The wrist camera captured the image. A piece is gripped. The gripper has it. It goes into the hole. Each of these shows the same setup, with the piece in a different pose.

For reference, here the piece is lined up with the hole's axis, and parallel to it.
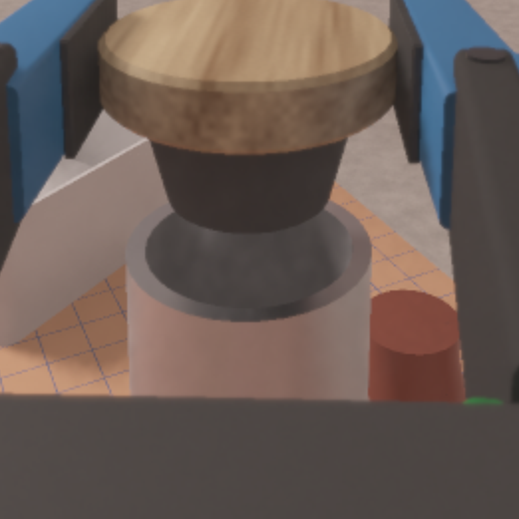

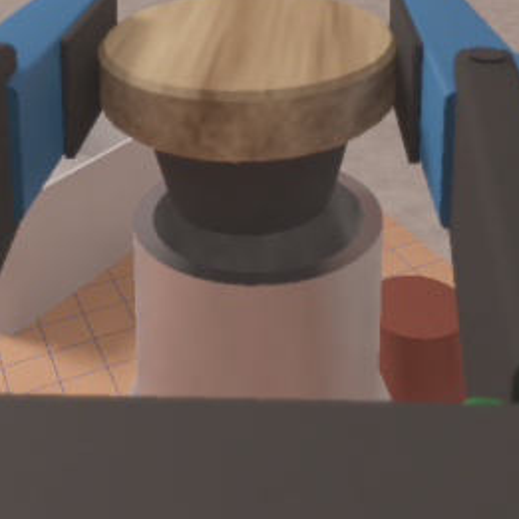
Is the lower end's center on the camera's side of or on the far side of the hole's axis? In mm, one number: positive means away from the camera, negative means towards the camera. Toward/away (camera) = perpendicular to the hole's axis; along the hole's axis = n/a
1.8
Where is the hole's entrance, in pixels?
(258, 211)

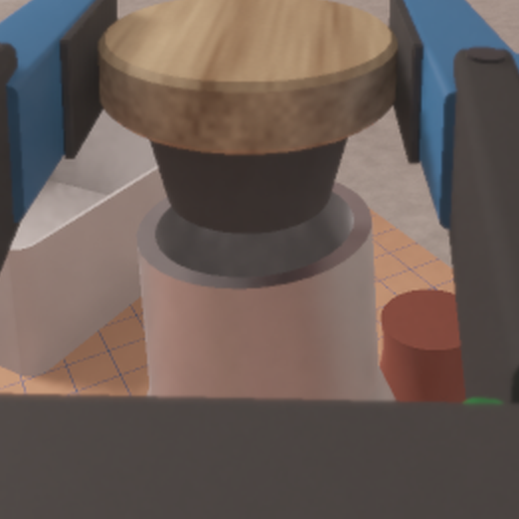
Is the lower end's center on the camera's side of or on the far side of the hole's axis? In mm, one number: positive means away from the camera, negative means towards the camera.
-6.3
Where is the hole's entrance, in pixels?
(254, 221)
